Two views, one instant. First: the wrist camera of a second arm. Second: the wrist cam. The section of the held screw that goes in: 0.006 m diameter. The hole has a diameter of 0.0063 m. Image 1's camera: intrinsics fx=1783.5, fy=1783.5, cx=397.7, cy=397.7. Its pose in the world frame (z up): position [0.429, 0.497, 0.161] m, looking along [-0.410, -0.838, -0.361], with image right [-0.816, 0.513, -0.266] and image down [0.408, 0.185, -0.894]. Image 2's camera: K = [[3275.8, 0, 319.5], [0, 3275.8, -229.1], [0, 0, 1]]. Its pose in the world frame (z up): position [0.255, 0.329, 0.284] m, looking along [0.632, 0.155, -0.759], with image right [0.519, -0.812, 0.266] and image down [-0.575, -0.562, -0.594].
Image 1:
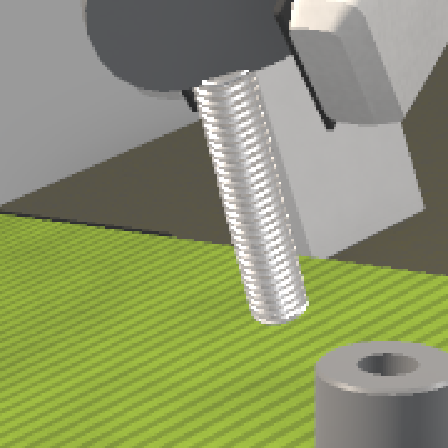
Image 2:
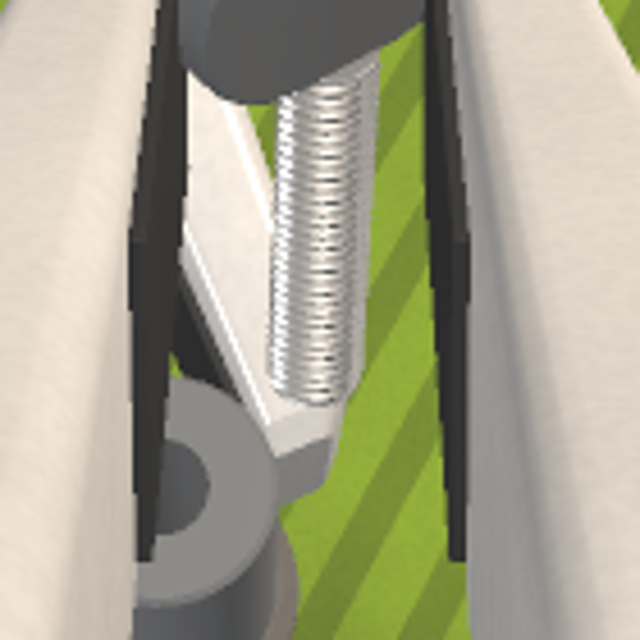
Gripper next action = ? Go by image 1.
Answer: Tilt the held screw's rear end 10° to the right and 18° further from the camera, pivoting on its tip. Move the held screw 11.0 mm to the right. Then slide it straight in.
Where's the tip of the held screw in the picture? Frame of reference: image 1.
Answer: [279, 307]
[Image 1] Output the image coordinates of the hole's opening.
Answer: [388, 364]
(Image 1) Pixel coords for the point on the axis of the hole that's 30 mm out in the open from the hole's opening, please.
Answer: [391, 71]
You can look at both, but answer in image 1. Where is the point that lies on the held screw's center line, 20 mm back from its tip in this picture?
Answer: [238, 138]
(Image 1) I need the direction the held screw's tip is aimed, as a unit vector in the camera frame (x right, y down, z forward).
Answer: [0.15, 0.76, 0.64]
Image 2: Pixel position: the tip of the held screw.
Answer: [314, 373]
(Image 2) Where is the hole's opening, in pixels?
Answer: [159, 486]
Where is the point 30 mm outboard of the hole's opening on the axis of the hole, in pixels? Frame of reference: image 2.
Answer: [144, 309]
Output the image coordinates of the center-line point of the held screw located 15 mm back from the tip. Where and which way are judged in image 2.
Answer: [322, 203]
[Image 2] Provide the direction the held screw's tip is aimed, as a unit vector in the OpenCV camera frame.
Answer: [-0.03, 0.78, 0.62]
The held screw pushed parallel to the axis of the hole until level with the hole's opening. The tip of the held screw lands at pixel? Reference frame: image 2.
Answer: [313, 407]
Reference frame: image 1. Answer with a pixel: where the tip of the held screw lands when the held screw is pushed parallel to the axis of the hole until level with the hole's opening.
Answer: [280, 365]
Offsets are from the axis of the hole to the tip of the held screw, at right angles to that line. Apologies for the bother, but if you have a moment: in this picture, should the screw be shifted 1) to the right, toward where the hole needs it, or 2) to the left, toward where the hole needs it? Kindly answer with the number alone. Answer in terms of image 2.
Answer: 2
